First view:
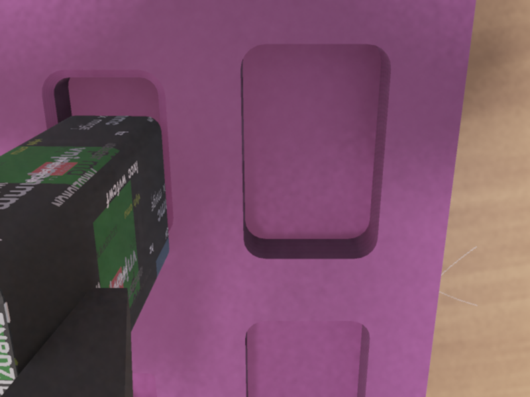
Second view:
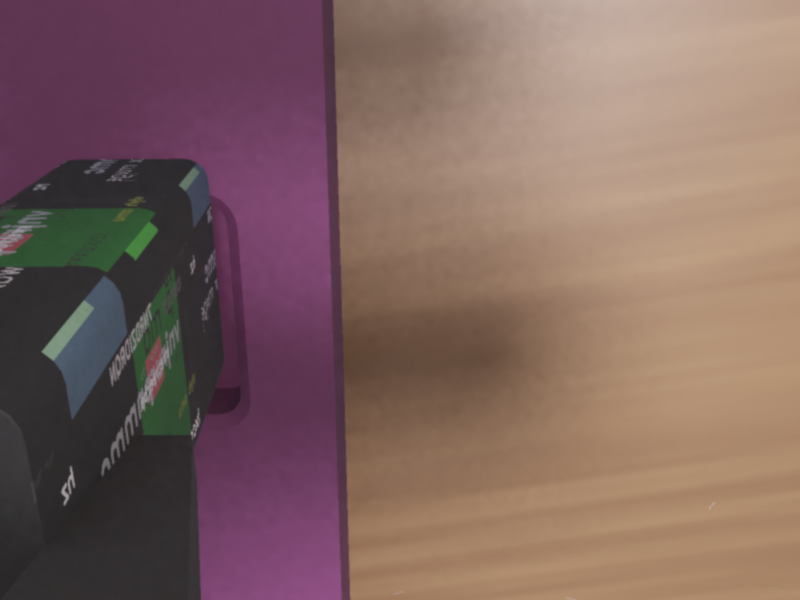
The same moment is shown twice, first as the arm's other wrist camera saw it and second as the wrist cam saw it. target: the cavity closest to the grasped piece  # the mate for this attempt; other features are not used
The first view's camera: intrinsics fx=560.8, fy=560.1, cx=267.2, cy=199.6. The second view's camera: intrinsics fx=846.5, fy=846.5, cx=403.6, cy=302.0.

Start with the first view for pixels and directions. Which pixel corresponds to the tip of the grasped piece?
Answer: (118, 191)
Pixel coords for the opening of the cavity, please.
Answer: (110, 159)
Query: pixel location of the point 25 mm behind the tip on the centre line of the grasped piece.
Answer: (81, 233)
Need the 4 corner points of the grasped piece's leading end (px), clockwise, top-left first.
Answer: (61, 115), (160, 116), (170, 261), (79, 259)
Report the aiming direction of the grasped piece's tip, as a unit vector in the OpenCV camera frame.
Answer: [0.04, -0.35, 0.94]
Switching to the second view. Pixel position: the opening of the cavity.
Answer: (158, 317)
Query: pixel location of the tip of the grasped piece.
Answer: (143, 274)
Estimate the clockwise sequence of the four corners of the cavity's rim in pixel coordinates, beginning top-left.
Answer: (67, 204), (222, 204), (240, 420), (99, 420)
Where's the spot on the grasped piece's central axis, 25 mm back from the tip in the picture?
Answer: (96, 340)
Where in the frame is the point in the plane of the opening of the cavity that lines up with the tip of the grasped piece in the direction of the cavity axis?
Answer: (144, 272)
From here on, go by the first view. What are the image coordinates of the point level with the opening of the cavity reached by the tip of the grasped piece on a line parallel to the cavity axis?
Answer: (119, 190)
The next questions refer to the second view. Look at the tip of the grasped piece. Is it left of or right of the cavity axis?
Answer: Left
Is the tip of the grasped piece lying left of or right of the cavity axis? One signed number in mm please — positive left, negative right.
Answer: 1.3
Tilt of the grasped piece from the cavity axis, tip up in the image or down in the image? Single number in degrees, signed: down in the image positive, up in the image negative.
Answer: -1
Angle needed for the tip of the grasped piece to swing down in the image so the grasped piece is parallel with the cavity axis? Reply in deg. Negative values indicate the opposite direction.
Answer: 1
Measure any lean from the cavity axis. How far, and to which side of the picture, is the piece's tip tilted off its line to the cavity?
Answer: 2° to the left
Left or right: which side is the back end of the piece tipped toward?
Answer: Right
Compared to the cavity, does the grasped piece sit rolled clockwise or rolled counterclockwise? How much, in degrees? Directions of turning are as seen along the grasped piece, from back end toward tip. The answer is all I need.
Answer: 0 degrees
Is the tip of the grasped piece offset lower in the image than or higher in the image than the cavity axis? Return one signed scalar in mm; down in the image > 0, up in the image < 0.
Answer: -7.8
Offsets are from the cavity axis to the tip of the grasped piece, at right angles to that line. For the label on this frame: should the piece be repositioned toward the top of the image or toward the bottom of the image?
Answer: Bottom
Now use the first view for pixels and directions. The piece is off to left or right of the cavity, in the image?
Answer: Right
